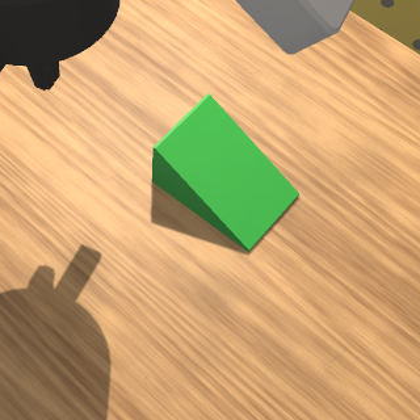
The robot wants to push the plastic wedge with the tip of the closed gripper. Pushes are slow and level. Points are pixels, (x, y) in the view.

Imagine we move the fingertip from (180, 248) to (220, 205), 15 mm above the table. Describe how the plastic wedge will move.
It slides, and turns counterclockwise by about 15° (seen from above).
